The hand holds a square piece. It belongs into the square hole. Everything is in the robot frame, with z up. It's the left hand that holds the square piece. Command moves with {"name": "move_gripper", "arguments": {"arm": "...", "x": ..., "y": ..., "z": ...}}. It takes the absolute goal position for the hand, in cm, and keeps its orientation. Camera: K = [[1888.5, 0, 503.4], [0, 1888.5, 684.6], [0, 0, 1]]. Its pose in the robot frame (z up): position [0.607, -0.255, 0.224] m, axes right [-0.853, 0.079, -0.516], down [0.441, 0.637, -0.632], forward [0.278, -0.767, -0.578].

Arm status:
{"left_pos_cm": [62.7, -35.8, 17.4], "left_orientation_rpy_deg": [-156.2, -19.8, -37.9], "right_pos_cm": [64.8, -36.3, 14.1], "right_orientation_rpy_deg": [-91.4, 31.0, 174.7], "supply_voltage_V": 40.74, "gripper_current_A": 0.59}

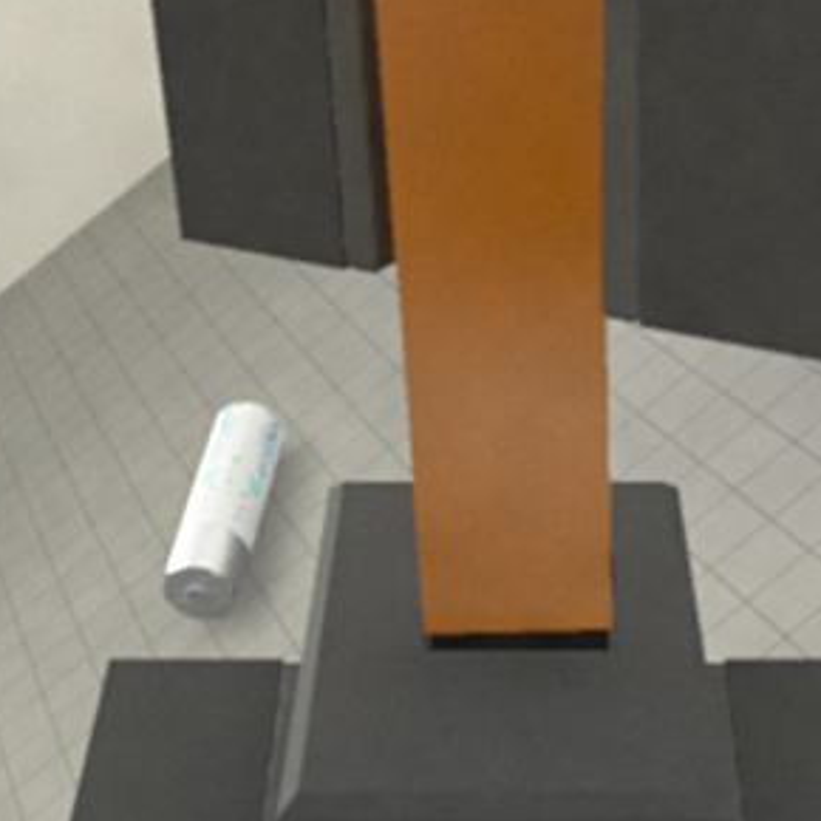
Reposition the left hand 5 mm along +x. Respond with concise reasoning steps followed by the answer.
Now at [62.7, -35.8, 17.4]
Move by [0.5, 0.0, 0.0]
x: 62.7 + 0.5 = 63.2
y: -35.8 + 0.0 = -35.8
z: 17.4 + 0.0 = 17.4
Final answer: {"name": "move_gripper", "arguments": {"arm": "left", "x": 63.2, "y": -35.8, "z": 17.4}}

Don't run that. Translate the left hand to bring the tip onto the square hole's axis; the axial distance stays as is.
{"name": "move_gripper", "arguments": {"arm": "left", "x": 62.7, "y": -36.5, "z": 17.3}}
